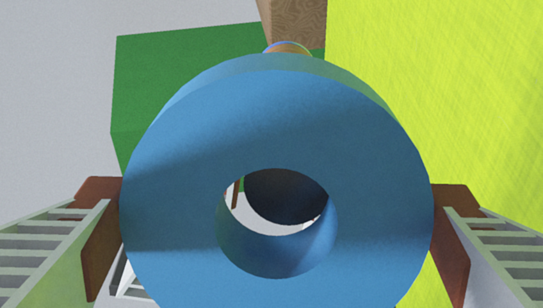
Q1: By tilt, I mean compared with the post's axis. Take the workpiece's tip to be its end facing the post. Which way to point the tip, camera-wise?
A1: Toward the camera.

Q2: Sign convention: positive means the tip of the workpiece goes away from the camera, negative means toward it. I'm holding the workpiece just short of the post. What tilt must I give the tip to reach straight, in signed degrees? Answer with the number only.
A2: -1.9

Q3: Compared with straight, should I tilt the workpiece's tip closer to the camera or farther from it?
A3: Closer to the camera.

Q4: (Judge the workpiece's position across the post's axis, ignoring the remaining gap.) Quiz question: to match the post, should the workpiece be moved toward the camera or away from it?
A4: Away from it

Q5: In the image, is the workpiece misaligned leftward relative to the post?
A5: Yes

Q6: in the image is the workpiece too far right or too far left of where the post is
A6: too far left
